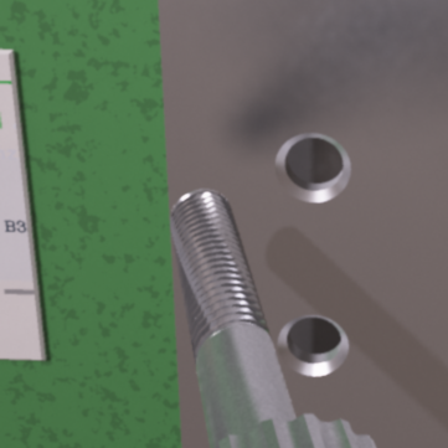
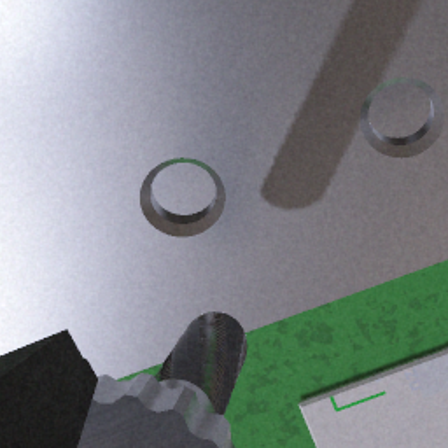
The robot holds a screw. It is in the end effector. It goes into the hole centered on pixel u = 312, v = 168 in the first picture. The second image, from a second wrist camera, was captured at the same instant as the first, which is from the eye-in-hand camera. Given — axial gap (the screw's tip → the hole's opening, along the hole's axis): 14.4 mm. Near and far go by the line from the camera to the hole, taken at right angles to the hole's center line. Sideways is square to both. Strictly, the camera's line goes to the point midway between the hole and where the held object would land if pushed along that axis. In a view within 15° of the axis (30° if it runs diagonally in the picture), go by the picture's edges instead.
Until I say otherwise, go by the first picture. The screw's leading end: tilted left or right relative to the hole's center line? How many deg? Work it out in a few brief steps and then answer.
Leading end at x=200, y=214
30 mm back along its center line: x=237, y=364
If it were straight, that would be at x=116, y=366
The difference has a component of 109.4 px right
At about 10.24 px/mm, that's 109.4 / 10.24 = 10.7 mm
Its tail end leans asin(10.7 / 30) = 21° that way, so its leading end points left
Answer: Left, 21 degrees
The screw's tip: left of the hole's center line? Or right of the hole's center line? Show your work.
Leading end at x=200, y=214, hole at x=312, y=168
Gap along the axis ≈ 14.4 mm
Pushed straight in, it lands at x=227, y=166
Its miss has a component of 79.3 px left
Scale that way ≈ 6.81 px/mm
Offset = 79.3 / 6.81 = 11.6 mm
Answer: Left
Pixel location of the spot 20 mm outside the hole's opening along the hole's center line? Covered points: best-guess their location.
x=290, y=238
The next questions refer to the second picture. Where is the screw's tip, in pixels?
x=215, y=345
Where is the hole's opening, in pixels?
x=182, y=197
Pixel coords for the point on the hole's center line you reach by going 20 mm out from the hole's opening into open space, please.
x=170, y=281
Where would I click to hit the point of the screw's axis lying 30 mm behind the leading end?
x=171, y=429
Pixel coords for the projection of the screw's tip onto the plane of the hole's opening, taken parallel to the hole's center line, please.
x=218, y=278
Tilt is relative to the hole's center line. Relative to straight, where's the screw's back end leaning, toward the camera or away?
It's leaning toward the camera.
